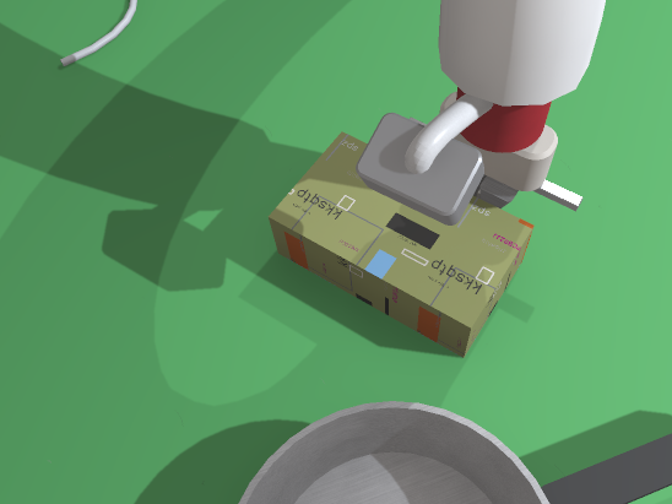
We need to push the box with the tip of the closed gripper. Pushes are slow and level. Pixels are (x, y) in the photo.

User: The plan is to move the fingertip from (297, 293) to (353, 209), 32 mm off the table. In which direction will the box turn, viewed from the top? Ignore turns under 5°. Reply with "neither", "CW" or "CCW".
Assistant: CW
